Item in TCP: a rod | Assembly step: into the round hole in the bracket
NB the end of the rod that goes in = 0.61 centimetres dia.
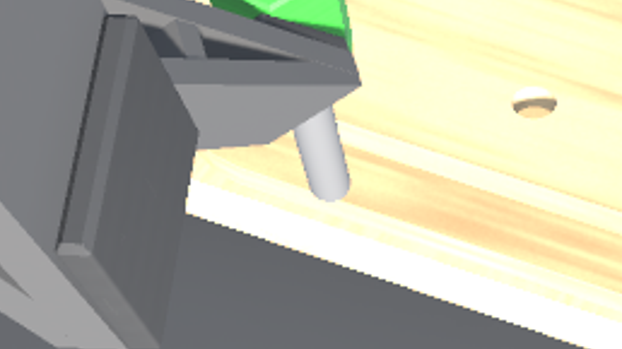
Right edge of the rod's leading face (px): (350, 181)
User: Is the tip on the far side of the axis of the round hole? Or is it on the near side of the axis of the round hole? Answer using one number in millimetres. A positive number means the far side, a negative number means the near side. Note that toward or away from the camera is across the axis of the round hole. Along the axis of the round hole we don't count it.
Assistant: -17
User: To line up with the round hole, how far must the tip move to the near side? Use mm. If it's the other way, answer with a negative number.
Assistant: -17
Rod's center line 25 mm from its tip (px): (312, 117)
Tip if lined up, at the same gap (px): (533, 91)
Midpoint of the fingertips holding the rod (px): (281, 12)
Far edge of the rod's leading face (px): (328, 164)
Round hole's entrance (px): (534, 102)
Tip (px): (329, 183)
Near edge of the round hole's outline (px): (536, 118)
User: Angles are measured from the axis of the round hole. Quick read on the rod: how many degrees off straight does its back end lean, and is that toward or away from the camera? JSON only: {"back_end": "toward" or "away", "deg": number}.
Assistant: {"back_end": "toward", "deg": 21}
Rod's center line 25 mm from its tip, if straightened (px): (311, 63)
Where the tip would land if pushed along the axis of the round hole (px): (331, 194)
